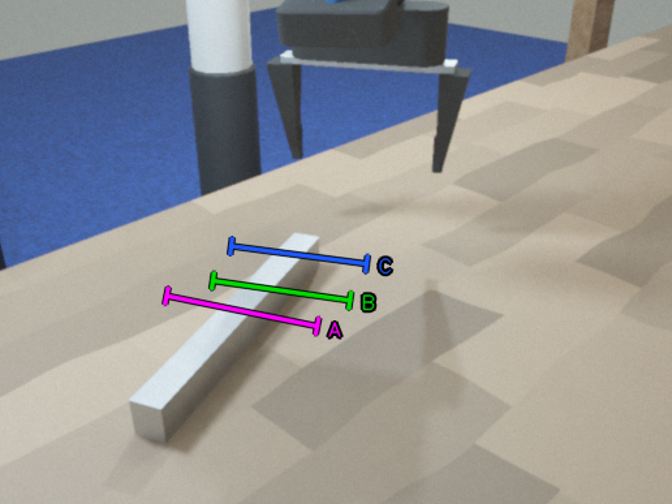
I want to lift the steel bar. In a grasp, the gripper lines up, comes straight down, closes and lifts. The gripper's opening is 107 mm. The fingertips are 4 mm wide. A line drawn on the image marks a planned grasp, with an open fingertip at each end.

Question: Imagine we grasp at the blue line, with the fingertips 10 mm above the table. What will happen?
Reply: It swings in the fingers, since they grip too far from its center of mass.
